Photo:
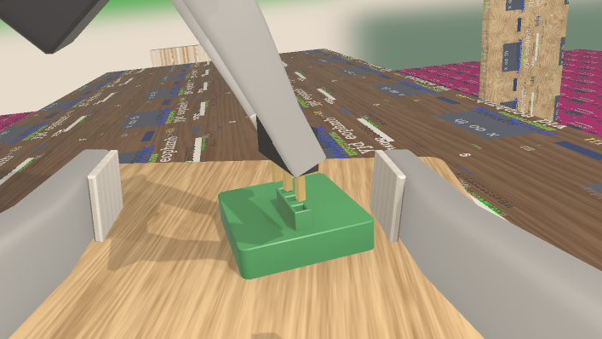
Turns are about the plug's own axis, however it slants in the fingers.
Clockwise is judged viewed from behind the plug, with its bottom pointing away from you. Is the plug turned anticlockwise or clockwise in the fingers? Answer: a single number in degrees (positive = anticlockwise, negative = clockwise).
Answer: 11.0
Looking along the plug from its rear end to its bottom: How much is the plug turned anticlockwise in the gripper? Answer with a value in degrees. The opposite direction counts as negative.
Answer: 11.0
